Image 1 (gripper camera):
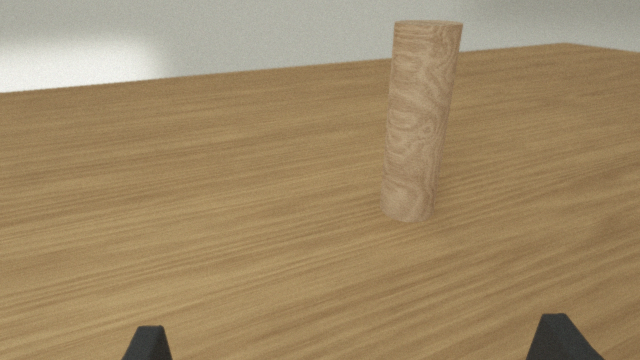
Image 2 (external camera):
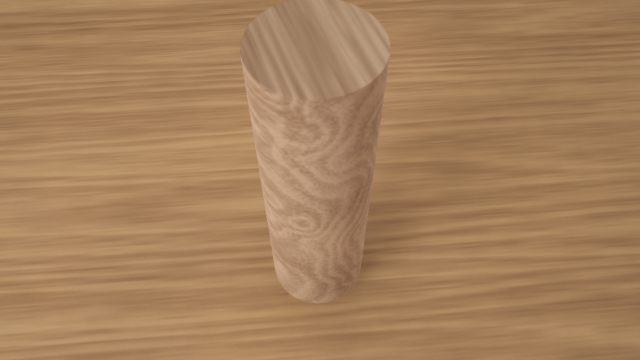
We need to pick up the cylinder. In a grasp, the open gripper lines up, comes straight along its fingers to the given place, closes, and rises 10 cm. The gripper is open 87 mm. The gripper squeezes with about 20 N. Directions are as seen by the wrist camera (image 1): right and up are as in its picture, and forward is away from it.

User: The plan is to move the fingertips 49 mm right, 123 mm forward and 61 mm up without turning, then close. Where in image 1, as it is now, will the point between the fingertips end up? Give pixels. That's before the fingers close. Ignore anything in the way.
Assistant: [421, 144]

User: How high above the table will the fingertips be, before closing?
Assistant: 56 mm

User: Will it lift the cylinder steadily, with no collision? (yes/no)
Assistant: no
